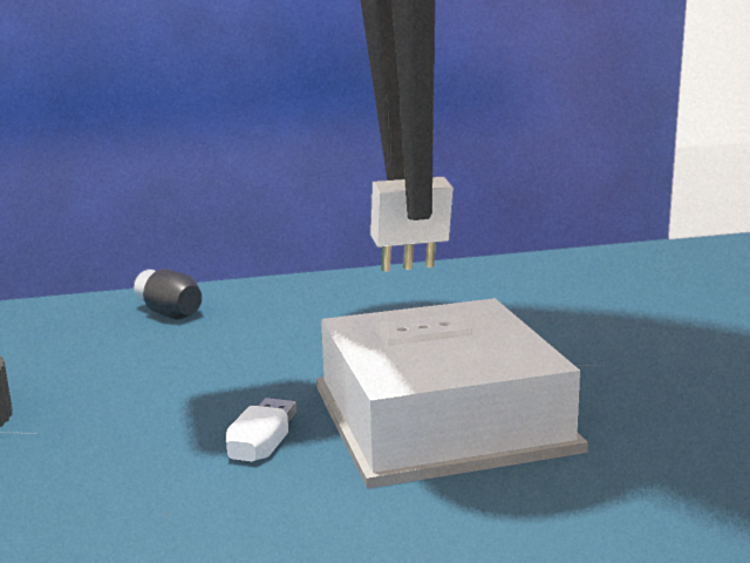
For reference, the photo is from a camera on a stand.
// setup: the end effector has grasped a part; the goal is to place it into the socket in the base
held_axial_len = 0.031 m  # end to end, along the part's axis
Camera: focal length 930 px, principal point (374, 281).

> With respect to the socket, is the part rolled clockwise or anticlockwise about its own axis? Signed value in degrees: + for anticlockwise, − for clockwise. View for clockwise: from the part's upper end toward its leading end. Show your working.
Across its leading end, its midline runs from (381, 269) to (433, 265)
Matched to the socket, that would run from (381, 269) to (433, 265)
So it's rolled about 0°
Answer: 0

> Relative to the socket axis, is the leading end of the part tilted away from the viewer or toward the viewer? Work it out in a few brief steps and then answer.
Leading end at (407, 267)
10 mm back along its center line: (409, 241)
If it were straight, that would be at (407, 239)
The difference has a component of 1.5 px toward the viewer
At about 0.81 px/mm, that's 1.5 / 0.81 = 1.9 mm
Its upper end leans asin(1.9 / 10) = 11° that way, so its leading end points away from the viewer
Answer: Away

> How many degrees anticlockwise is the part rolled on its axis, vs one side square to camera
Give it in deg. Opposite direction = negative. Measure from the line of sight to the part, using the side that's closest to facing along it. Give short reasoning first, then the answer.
Across its leading end, its midline runs from (381, 269) to (433, 265)
Square to the camera, that would run from (380, 265) to (434, 269)
So it's rolled about 18° anticlockwise
Answer: 18

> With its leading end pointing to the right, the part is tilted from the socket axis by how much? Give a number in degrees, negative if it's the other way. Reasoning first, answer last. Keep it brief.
Leading end at (407, 267)
10 mm back along its center line: (409, 241)
If it were straight, that would be at (407, 239)
The difference has a component of 2.0 px to the right
At about 2.92 px/mm, that's 2.0 / 2.92 = 0.7 mm
Its upper end leans asin(0.7 / 10) = 4° that way, so its leading end points to the left
Answer: -4

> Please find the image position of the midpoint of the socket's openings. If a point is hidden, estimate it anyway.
(423, 326)

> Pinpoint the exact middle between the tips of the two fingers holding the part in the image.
(411, 216)

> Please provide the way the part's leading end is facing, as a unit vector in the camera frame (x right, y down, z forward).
[-0.04, 0.87, 0.49]

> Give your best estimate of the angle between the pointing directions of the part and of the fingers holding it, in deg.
21°

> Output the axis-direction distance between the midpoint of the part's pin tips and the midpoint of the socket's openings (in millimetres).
22.6 mm

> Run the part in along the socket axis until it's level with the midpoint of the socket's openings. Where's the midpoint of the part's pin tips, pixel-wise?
(408, 328)

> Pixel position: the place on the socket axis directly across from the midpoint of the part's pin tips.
(422, 265)
